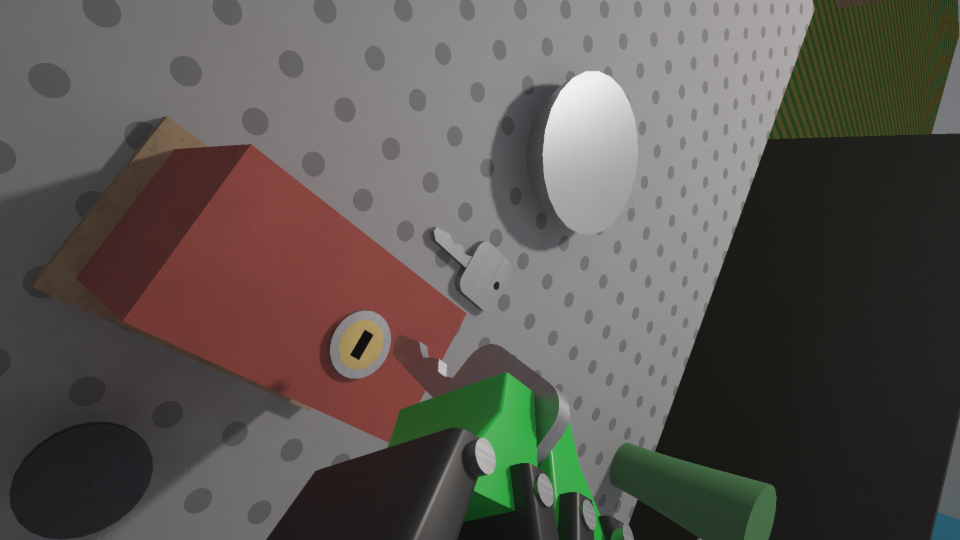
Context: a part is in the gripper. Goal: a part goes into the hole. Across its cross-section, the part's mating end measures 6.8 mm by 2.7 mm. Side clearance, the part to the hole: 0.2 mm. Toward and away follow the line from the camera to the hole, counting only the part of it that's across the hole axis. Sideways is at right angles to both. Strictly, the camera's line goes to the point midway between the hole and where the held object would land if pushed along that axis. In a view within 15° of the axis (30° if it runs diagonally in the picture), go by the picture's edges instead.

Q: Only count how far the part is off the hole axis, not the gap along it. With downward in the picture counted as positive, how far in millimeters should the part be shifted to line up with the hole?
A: +4.5 mm
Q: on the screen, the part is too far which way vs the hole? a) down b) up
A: b
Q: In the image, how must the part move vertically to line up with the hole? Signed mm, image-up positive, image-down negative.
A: -4.5 mm
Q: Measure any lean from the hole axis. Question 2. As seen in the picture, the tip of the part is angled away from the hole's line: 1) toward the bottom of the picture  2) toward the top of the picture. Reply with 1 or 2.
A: 2
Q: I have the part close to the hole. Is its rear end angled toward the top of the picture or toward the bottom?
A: Bottom
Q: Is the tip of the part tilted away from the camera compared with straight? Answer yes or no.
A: yes
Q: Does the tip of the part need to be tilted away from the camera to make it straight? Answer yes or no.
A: no
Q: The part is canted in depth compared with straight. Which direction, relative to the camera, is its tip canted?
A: Away from the camera
